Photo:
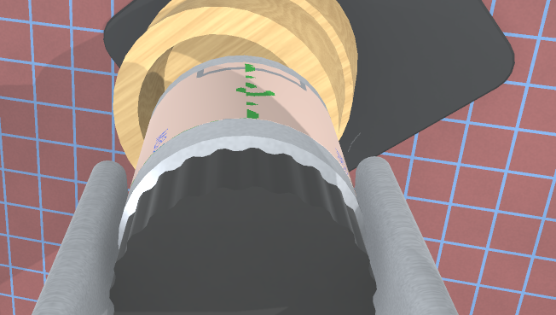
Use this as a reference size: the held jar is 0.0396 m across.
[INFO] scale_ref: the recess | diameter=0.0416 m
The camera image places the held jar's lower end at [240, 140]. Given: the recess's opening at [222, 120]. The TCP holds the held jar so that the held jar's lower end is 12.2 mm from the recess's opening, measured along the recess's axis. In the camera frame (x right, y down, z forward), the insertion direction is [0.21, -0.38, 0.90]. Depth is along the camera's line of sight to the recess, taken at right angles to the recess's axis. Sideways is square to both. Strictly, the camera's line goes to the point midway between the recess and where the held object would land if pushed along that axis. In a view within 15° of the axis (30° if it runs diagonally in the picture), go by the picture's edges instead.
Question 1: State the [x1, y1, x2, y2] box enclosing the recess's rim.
[138, 34, 311, 198]
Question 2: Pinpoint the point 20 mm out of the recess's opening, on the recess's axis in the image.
[200, 156]
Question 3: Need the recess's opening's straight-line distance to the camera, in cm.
16.2 cm
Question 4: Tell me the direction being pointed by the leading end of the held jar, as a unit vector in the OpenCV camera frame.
[0.00, -0.38, 0.92]
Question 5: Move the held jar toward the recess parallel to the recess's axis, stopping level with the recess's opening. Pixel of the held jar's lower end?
[251, 119]
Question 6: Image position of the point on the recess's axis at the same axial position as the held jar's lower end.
[209, 141]
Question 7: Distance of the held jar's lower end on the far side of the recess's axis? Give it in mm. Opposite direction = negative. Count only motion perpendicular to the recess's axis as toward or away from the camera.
-3.8
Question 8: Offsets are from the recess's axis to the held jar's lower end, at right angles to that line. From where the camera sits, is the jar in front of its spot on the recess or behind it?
in front
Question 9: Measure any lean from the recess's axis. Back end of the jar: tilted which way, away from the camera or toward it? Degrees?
Toward the camera, 5°
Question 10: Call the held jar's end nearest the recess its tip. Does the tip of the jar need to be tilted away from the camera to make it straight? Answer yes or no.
no
